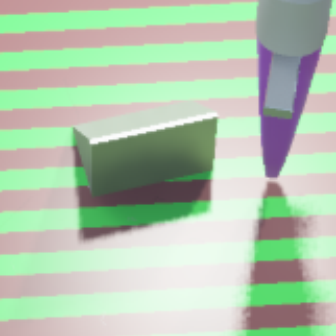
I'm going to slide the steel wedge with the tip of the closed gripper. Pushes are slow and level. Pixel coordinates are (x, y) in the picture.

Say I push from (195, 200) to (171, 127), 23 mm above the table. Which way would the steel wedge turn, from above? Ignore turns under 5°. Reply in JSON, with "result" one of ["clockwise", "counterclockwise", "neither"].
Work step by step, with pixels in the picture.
In the picture, it goes mostly up.
The center of mass is at (146, 140). Projected to the push's height, it's at (146, 130).
The push's line passes right of the center of mass.
Pushing up, right of the center of mass, turns it counterclockwise.
Answer: {"result": "counterclockwise"}
